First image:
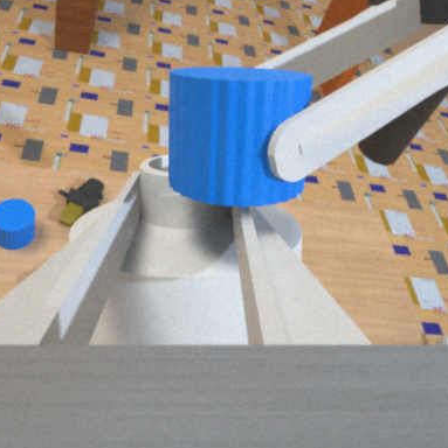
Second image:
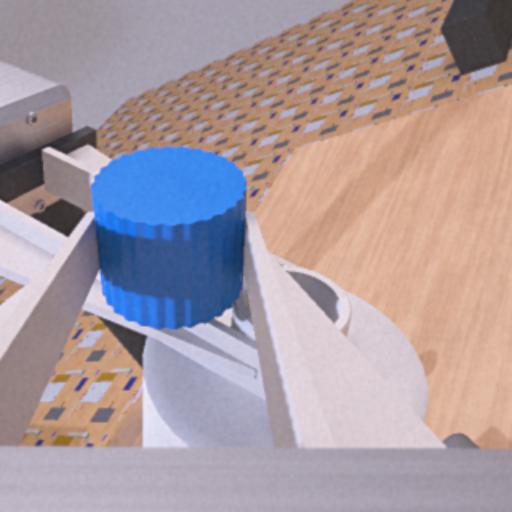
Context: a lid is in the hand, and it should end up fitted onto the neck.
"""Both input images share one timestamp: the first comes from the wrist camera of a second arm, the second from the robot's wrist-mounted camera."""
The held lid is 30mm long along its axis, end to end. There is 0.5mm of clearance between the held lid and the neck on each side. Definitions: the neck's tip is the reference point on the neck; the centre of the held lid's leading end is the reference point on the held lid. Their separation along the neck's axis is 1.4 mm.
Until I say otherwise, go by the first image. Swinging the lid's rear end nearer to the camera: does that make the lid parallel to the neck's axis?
no

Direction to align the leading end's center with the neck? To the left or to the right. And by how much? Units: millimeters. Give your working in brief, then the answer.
Leading end at (235, 182), neck at (186, 163)
Gap along the axis ≈ 1.4 mm
Pushed straight on, it lands at (235, 187)
Its miss has a component of 48.7 px to the right
Scale that way ≈ 3.28 px/mm
Offset = 48.7 / 3.28 = 14.8 mm
=> 14.8 mm left

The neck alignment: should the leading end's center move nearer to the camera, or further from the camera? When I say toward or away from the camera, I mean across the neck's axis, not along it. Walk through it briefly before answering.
The first image: leading end at (235, 182), neck at (186, 163)
The second image: leading end at (172, 280), neck at (292, 300)
Let g be the gap along the axis, d the offset away from the first image's camera, and s the offset to the right in the first image
s ≈ 14.8 mm
In the first image it looks -5.5 mm out along the axis: 0.97 g + 0.24 d - 0.01 s = -5.5
In the second image it looks -31.6 mm across the axis (right is positive): 0.91 d - 0.41 s = -31.6
Solving: g = 1.4 mm, d = -28.1 mm
=> further
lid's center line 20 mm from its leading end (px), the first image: (238, 111)
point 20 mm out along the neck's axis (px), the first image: (186, 103)
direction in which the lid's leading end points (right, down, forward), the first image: [-0.03, 0.97, 0.25]
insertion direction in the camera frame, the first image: [0.00, 0.98, 0.21]
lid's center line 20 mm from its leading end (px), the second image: (170, 217)
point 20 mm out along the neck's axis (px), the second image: (302, 237)
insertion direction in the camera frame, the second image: [-0.04, 0.85, 0.53]
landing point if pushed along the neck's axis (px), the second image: (172, 285)
